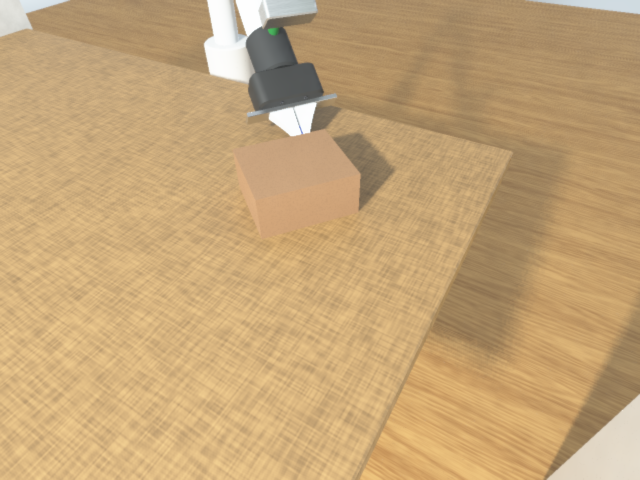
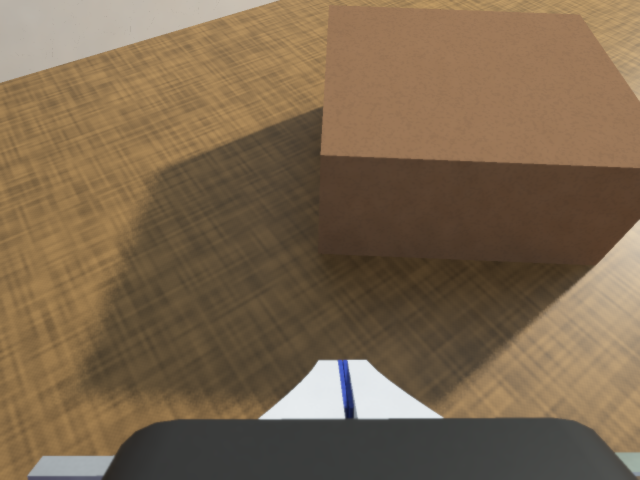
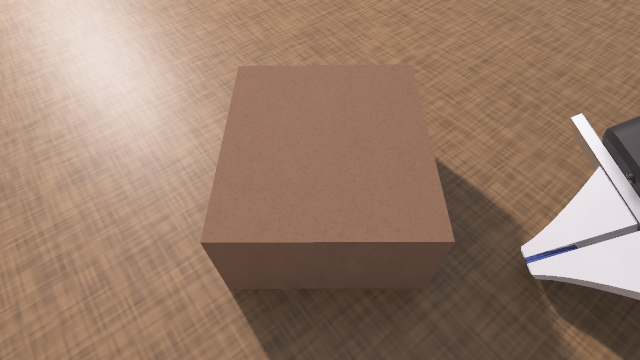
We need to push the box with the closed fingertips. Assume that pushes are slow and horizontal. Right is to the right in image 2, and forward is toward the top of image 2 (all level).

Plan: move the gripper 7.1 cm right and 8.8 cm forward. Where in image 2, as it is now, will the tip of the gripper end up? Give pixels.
[495, 177]

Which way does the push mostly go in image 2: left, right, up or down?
up

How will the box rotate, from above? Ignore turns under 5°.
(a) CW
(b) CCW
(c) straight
b

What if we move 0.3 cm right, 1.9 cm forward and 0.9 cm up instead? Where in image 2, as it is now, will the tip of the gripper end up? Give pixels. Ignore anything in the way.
[349, 302]

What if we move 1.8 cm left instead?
[286, 368]
